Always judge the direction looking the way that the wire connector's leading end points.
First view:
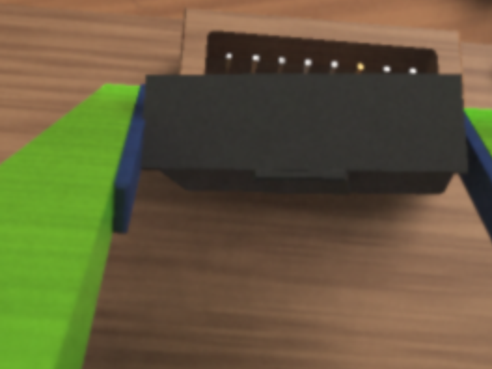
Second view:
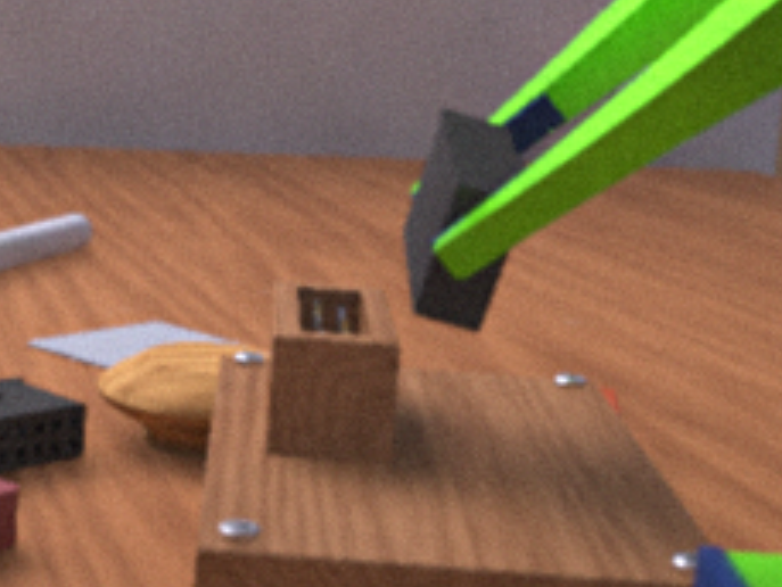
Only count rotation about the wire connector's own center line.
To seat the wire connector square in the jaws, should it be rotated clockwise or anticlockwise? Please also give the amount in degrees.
2 degrees clockwise

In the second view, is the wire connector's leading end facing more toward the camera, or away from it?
away

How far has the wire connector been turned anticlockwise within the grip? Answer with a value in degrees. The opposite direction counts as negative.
2
